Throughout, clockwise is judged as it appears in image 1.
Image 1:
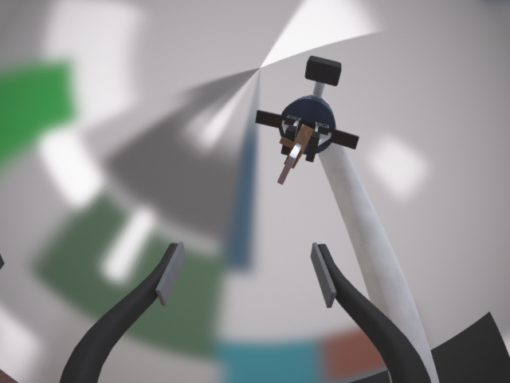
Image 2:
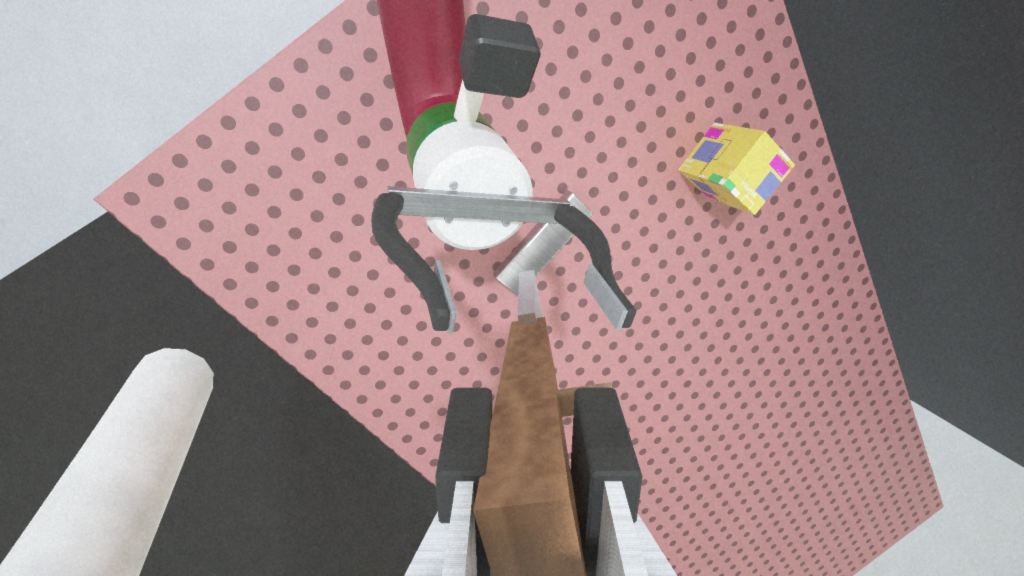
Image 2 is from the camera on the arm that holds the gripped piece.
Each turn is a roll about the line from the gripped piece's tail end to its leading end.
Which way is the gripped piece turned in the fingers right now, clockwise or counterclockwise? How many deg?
11 degrees clockwise
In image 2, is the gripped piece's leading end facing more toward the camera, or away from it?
away
